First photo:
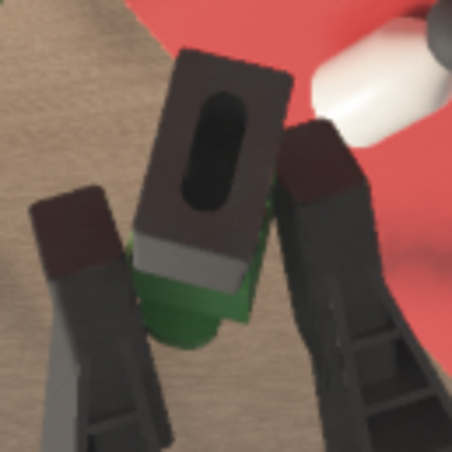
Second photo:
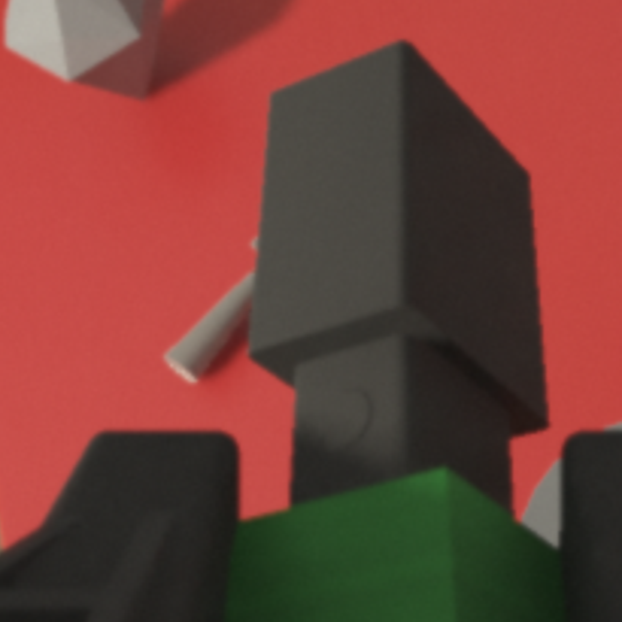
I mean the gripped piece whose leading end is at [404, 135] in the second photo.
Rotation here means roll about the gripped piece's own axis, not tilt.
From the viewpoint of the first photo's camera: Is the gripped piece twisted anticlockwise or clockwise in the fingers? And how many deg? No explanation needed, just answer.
Clockwise, 31°
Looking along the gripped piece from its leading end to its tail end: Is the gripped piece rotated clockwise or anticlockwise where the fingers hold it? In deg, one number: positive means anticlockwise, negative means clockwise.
-31
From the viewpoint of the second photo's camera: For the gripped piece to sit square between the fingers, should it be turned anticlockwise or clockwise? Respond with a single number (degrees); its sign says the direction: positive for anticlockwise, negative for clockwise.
-31
